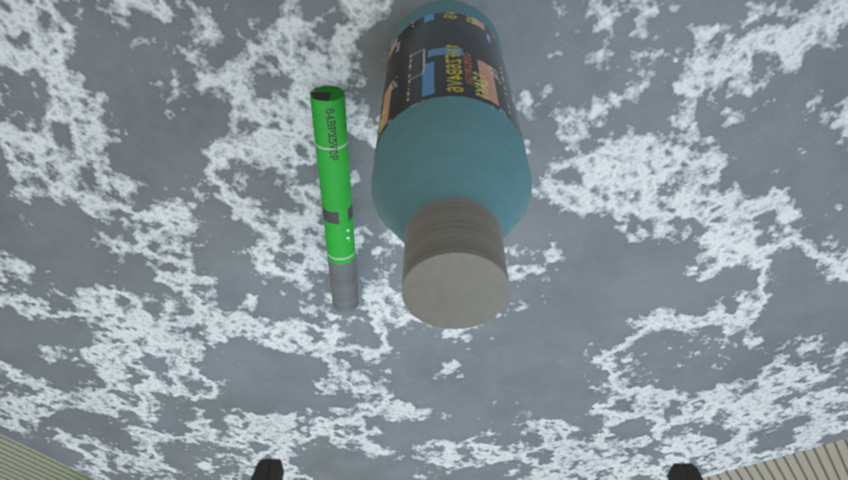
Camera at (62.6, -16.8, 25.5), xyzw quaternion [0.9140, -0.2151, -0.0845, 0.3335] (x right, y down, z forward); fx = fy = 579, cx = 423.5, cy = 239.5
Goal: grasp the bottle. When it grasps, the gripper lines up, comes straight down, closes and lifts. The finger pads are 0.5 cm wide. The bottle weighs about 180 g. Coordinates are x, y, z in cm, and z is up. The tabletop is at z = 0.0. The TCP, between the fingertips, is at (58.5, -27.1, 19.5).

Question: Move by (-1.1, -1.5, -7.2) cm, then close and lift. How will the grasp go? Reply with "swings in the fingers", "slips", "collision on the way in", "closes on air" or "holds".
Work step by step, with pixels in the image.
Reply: Open fingertips: (328, 279) and (573, 281)
Their height above the table: 12.3 cm
Way in: clear.
Between the pads: nothing. They close 0.4 cm to the side of it.
Answer: closes on air

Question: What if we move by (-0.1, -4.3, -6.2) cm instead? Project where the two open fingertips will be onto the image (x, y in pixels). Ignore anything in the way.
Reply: (395, 346) and (634, 349)
